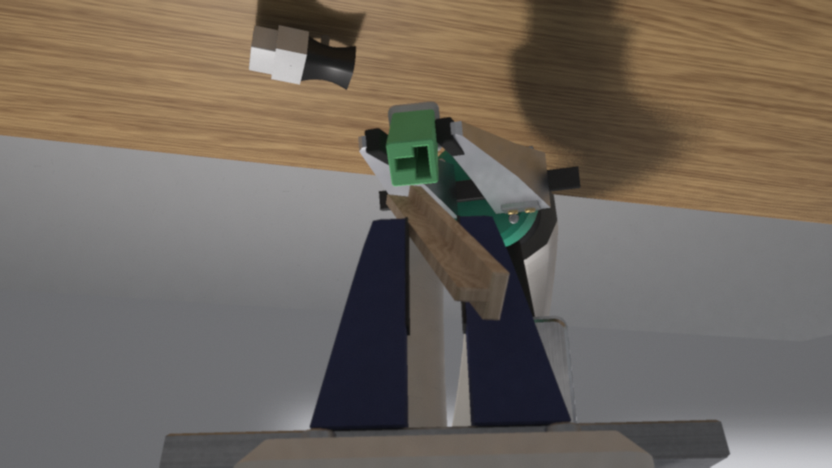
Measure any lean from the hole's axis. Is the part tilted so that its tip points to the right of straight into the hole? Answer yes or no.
no
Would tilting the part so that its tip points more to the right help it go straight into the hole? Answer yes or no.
yes
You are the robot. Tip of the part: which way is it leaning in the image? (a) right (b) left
b
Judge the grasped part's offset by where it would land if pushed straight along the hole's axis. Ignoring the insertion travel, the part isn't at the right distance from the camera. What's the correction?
Bring it closer to the camera.
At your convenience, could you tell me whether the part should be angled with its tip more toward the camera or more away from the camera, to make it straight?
Toward
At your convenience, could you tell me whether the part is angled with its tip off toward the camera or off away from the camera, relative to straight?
Away
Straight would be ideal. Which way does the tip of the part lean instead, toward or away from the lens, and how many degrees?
Away from the lens, 12°
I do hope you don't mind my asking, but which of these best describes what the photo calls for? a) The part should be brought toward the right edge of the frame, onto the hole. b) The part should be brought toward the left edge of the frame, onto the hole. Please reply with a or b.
a
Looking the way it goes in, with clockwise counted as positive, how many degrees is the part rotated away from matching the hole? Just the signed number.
+17
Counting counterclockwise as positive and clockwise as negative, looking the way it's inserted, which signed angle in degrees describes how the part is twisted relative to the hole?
-17°
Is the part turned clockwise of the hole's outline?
Yes.
